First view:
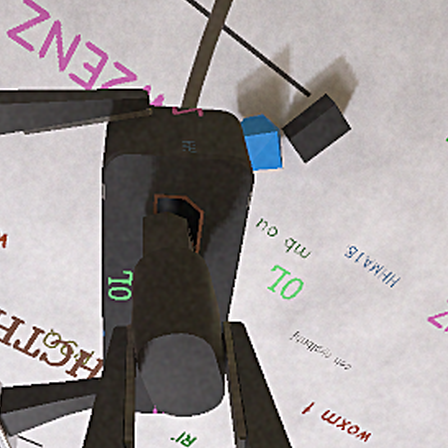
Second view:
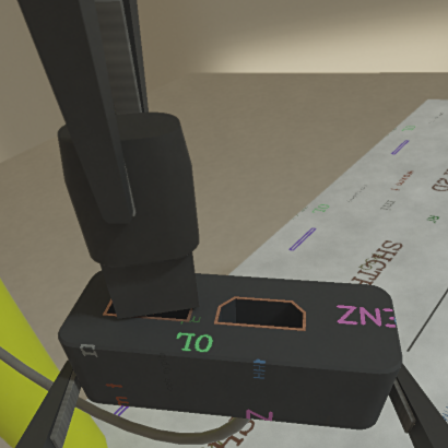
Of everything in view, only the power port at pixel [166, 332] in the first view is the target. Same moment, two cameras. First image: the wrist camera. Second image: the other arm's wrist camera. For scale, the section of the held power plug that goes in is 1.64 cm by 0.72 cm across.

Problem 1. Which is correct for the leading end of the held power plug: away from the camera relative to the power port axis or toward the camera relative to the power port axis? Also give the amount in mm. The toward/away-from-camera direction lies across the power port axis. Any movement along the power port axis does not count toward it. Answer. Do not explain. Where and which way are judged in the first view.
toward, 21.4 mm
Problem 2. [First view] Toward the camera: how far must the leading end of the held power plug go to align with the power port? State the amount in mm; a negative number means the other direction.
-21.4
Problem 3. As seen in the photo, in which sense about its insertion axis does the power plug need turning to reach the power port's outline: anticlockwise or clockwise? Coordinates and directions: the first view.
clockwise
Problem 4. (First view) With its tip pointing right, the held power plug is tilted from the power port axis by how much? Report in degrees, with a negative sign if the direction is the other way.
0
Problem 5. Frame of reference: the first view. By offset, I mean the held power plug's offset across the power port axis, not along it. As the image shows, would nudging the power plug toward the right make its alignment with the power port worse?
Yes
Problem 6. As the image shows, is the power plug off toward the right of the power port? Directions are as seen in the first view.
Yes
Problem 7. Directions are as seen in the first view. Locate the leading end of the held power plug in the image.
[174, 249]
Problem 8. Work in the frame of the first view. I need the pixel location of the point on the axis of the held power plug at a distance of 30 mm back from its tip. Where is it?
[181, 365]
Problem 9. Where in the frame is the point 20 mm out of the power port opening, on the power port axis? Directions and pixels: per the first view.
[169, 405]
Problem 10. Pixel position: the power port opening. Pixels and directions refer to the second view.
[261, 312]
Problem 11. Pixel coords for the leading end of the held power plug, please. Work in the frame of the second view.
[158, 302]
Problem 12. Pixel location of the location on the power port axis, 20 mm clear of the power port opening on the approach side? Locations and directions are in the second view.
[264, 219]
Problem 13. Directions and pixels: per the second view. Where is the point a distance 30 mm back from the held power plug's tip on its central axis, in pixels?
[123, 146]
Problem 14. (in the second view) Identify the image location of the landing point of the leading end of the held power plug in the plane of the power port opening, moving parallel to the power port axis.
[158, 305]
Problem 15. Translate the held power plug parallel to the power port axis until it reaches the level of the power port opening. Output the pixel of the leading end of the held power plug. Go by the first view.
[174, 247]
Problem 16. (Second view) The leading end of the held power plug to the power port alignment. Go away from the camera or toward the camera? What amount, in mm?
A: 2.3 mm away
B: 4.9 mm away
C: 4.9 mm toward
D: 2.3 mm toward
C
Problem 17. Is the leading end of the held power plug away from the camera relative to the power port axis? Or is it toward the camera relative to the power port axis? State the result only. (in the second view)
away
